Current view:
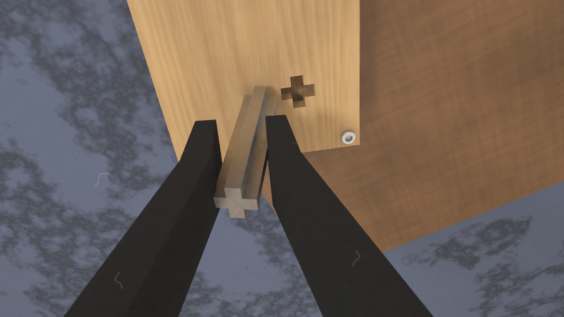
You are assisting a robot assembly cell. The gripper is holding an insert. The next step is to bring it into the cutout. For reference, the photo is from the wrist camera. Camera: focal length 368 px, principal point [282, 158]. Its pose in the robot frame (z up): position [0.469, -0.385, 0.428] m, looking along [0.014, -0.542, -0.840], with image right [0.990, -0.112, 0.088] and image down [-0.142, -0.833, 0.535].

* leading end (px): [261, 100]
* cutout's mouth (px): [298, 92]
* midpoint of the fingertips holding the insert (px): [243, 142]
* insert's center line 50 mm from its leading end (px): [238, 190]
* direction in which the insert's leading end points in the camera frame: [0.10, -0.67, 0.73]
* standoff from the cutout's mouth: 1.8 mm
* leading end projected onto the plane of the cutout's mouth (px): [261, 98]
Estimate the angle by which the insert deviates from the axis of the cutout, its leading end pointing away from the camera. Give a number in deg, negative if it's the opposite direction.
-8
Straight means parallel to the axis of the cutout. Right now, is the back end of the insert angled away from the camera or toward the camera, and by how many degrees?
Away from the camera, 8 degrees
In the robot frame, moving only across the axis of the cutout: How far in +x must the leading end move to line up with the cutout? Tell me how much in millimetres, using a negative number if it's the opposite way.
15.3
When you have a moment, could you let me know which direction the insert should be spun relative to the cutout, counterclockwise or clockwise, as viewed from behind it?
Counterclockwise
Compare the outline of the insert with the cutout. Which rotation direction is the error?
Clockwise
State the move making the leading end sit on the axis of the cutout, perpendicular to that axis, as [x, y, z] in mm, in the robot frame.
[15.3, 0.6, 0.0]
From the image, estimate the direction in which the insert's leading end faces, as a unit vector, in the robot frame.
[0.21, 0.15, -0.97]
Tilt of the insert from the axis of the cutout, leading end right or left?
right
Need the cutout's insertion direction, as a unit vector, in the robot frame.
[0.00, 0.00, -1.00]
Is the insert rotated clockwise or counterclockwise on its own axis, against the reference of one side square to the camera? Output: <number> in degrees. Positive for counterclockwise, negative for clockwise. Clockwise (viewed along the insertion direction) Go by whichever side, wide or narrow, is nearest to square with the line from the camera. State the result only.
16
